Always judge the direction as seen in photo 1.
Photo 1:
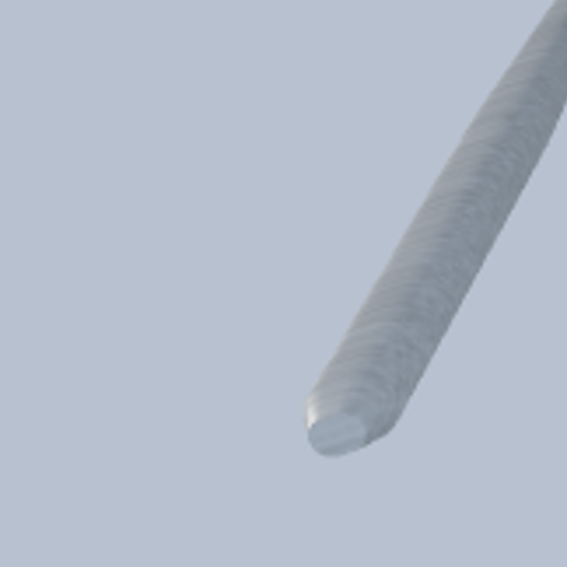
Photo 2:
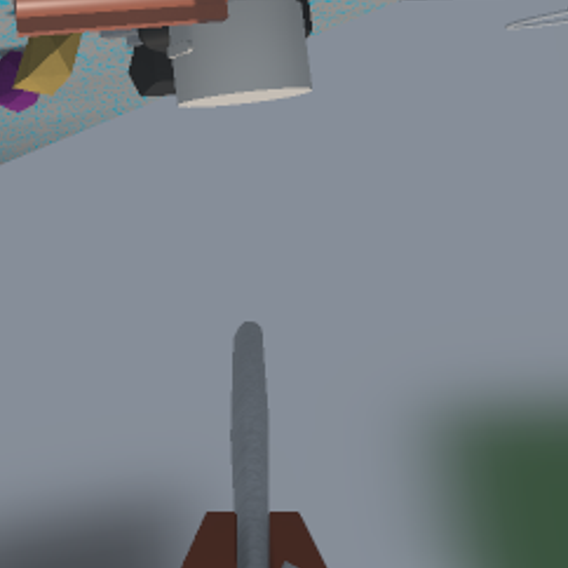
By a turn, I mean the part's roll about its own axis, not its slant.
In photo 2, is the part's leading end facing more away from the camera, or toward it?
Away

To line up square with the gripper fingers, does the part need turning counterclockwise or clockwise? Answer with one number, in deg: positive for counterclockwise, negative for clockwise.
-28
